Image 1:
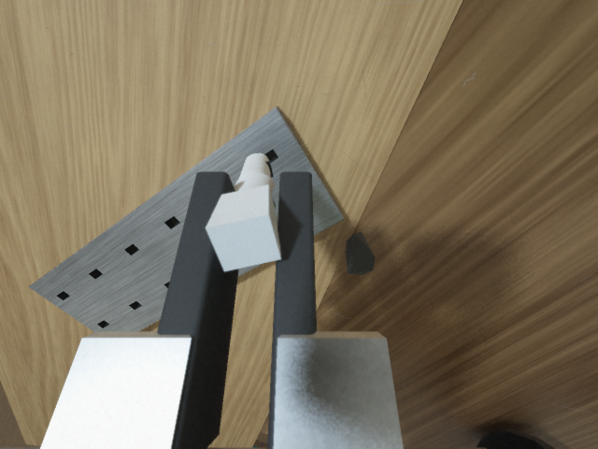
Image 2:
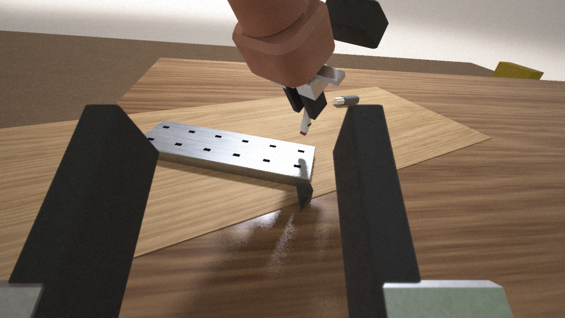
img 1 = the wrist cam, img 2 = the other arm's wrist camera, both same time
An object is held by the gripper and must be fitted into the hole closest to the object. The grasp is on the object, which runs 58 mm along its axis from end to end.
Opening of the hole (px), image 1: (269, 157)
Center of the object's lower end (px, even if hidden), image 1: (258, 162)
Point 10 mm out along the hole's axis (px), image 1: (266, 162)
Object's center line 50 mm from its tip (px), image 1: (248, 222)
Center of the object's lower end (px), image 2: (303, 133)
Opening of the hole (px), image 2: (301, 151)
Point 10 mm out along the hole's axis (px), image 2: (302, 143)
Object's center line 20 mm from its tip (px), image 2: (307, 117)
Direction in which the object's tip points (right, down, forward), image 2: [-0.15, 0.76, 0.64]
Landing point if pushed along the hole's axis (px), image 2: (300, 149)
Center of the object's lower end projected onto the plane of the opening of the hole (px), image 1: (264, 153)

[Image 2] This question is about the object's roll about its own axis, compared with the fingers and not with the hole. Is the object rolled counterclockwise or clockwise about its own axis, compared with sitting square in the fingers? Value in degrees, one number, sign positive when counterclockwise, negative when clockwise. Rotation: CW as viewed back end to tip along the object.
10

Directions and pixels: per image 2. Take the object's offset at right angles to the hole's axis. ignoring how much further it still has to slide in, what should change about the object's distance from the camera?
make it closer

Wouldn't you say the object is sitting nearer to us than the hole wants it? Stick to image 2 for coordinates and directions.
No

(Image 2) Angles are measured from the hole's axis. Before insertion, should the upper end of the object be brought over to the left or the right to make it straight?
left

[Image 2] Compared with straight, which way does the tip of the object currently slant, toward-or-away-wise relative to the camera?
Away from the camera

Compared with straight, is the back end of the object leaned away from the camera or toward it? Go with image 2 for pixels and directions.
Toward the camera

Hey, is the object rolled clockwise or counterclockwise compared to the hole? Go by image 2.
Clockwise

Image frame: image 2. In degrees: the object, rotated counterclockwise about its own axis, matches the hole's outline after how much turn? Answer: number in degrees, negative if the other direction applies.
22
